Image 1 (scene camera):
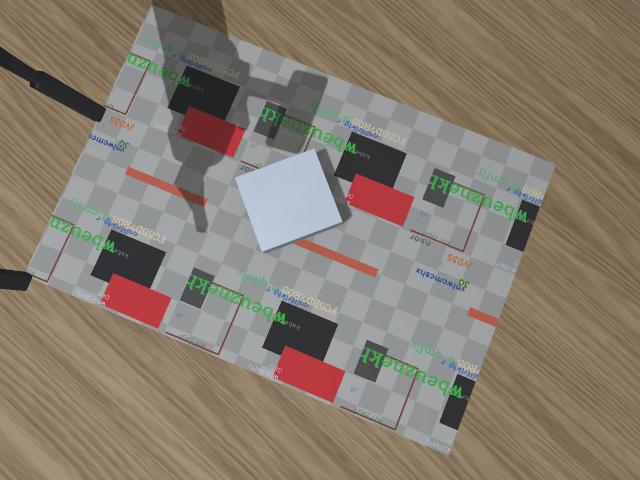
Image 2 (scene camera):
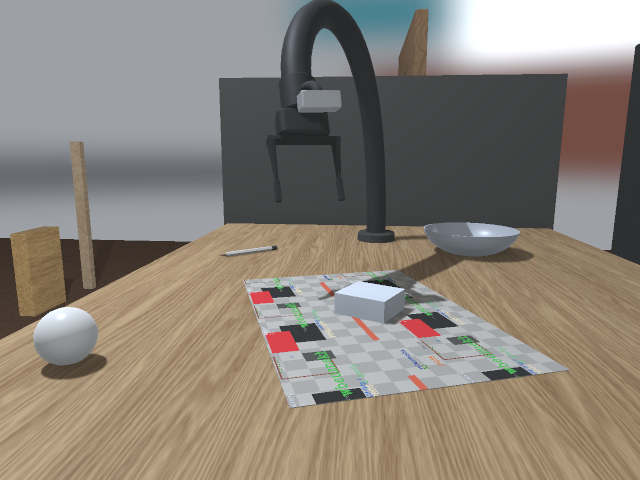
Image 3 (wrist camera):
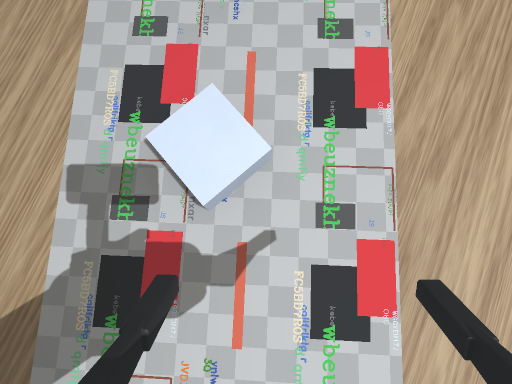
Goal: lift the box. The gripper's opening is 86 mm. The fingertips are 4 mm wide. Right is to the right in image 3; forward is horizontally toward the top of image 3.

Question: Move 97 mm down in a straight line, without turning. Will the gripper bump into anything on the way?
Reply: No.
